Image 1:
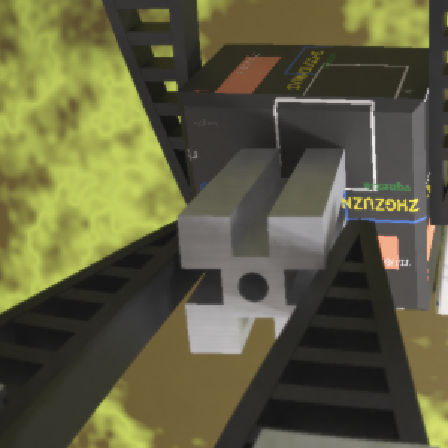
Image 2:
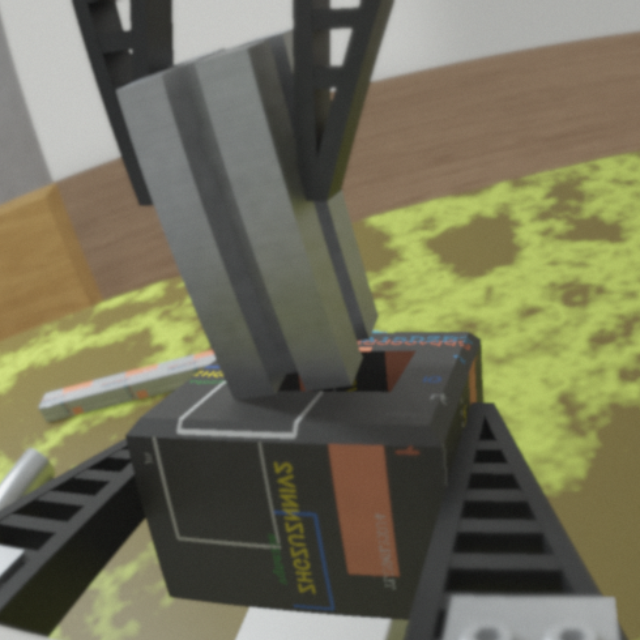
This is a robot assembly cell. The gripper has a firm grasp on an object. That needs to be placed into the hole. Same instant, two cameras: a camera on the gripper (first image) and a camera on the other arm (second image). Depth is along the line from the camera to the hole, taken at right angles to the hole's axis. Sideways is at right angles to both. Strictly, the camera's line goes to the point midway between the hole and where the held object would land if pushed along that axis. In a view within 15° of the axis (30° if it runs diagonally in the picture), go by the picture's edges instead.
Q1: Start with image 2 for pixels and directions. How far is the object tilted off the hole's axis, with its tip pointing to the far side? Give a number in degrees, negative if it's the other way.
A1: +11
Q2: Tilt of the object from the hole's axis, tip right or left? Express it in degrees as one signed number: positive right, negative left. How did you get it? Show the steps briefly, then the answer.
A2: Tip at x=308, y=356
30 mm back along its center line: x=248, y=181
If it were straight, that would be at x=293, y=166
The difference has a component of 43.8 px left
At about 6.66 px/mm, that's 43.8 / 6.66 = 6.6 mm
Its back end leans asin(6.6 / 30) = 13° that way, so its tip points right
So: +13
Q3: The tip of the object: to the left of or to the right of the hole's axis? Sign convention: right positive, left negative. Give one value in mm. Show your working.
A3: Tip at x=308, y=356, hole at x=345, y=369
Gap along the axis ≈ 4.1 mm
Pushed straight in, it lands at x=311, y=380
Its miss has a component of 34.8 px left
Scale that way ≈ 5.99 px/mm
Offset = 34.8 / 5.99 = 5.8 mm
So: -5.8
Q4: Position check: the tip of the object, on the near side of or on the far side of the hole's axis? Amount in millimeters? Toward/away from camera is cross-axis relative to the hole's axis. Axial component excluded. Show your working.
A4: Image 2: tip at x=308, y=356, hole at x=345, y=369
Image 1: tip at x=294, y=199, hole at x=281, y=212
Let g be the gap along the axis, d the offset away from image 2's camera, and s the offset to the right in image 2
s ≈ -5.8 mm
In image 2 it looks 2.7 mm out along the axis: 0.95 g + 0.32 d + 0.01 s = 2.7
In image 1 it looks 1.2 mm across the axis (right is positive): 0.75 d - 0.66 s = 1.2
Solving: g = 4.1 mm, d = -3.5 mm
So: Near side, 3.5 mm
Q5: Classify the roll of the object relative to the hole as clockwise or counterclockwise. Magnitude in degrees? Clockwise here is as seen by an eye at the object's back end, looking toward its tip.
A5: 0°
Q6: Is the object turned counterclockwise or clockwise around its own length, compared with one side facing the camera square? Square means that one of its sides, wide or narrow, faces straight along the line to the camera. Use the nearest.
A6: Clockwise
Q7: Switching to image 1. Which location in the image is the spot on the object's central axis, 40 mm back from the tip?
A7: x=263, y=266
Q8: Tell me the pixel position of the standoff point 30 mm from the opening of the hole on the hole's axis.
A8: x=238, y=298
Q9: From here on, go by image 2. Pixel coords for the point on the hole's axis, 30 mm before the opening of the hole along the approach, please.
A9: x=331, y=188
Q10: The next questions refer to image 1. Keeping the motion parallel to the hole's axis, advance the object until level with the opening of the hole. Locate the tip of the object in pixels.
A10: x=299, y=189
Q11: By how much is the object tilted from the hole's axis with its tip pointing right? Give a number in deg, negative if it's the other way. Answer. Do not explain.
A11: 0
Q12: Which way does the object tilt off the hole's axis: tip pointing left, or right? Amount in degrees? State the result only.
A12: 0°
